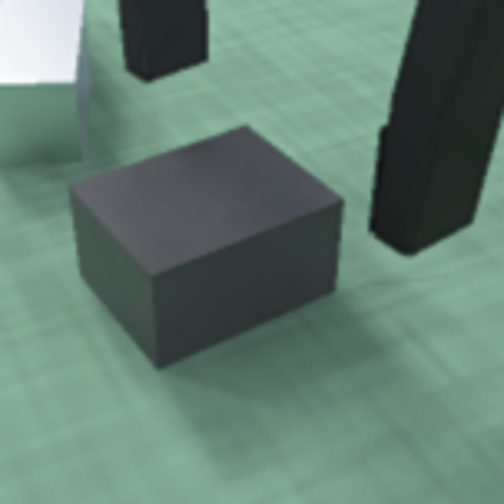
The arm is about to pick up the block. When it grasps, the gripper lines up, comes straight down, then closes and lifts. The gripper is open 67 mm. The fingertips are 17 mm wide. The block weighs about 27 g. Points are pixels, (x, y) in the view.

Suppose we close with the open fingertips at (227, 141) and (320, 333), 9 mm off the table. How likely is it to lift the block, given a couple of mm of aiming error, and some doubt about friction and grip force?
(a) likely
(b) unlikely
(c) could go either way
a
